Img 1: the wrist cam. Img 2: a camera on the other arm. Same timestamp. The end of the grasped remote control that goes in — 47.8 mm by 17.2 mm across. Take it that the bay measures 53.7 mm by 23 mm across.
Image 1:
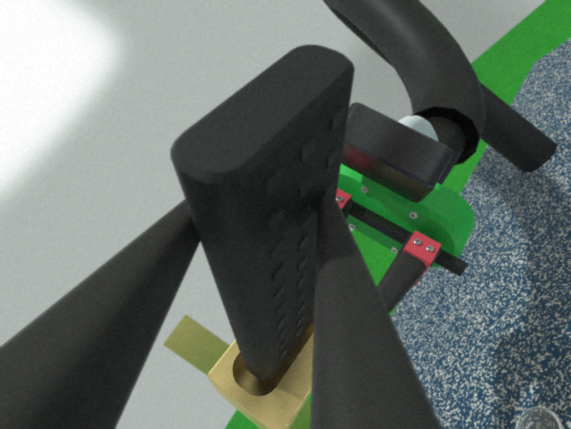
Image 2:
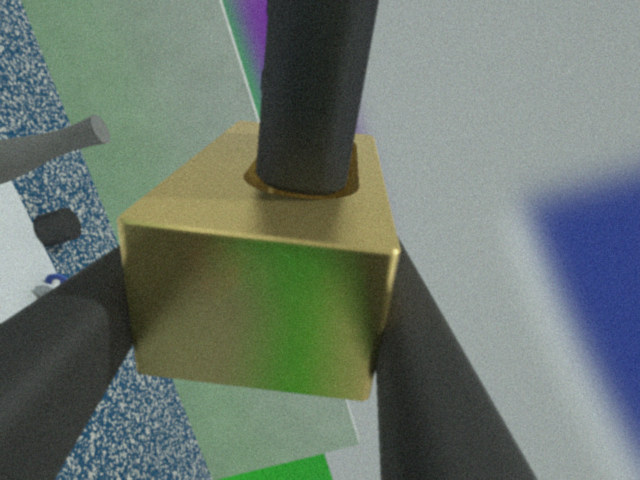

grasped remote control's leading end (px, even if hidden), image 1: (283, 333)
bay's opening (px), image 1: (278, 340)
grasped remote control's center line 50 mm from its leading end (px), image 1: (281, 286)
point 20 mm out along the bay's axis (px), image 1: (279, 326)
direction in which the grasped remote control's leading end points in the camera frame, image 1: [0.01, 0.60, 0.80]
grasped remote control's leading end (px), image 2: (308, 159)
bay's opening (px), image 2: (309, 157)
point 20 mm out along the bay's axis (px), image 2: (317, 65)
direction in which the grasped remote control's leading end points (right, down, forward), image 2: [-0.14, 0.89, 0.44]
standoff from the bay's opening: 1 mm
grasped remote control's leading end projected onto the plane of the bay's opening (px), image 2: (308, 162)
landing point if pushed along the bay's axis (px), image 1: (283, 333)
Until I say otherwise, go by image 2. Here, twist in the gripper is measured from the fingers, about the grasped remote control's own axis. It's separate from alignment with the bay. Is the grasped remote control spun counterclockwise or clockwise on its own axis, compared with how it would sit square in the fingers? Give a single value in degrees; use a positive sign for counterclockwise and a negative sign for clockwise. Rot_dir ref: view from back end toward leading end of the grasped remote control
-29.8
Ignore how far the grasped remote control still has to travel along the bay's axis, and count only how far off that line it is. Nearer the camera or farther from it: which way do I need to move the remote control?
Farther from it.
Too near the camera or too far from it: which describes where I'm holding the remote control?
Too near the camera.
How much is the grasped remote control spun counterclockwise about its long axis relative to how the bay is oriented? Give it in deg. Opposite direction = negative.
0.0
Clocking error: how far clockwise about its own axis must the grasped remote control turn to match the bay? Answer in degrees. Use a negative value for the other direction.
0.0
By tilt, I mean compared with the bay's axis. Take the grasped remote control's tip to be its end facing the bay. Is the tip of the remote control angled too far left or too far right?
Too far left
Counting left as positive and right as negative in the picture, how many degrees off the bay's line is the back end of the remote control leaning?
-2.5°
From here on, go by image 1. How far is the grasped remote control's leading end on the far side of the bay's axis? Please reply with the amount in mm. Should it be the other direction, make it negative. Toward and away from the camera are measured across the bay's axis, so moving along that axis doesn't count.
3
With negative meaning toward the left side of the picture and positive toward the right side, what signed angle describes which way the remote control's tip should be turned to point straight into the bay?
-2.2°
